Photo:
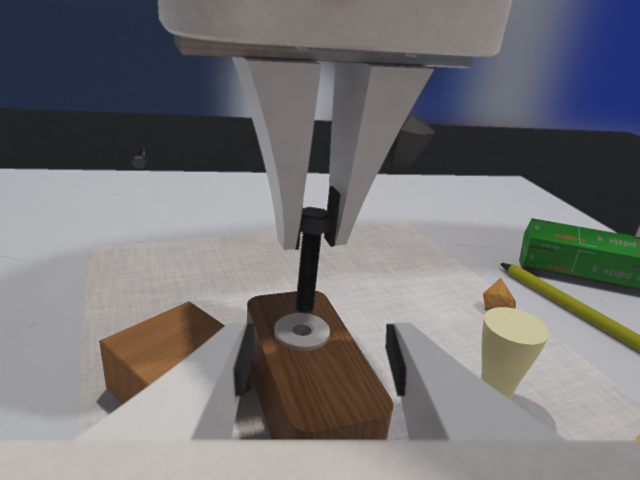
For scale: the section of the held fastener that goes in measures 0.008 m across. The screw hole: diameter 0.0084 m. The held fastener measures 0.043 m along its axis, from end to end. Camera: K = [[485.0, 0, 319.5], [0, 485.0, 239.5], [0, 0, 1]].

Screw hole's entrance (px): (302, 328)
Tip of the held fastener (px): (304, 308)
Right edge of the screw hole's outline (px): (311, 329)
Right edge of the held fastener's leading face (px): (313, 309)
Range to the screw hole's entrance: 21.2 cm
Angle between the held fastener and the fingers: 5.9 degrees
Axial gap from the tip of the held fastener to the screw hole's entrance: 10.4 mm

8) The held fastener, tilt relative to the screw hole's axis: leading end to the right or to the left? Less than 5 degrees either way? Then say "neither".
neither

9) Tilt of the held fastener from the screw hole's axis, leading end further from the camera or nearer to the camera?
Nearer

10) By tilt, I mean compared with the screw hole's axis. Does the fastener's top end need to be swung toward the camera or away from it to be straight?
The top end needs to be swung toward the camera.

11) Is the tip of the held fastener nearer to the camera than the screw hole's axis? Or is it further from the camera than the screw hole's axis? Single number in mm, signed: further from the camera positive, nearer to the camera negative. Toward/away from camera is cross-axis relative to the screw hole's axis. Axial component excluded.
-0.7
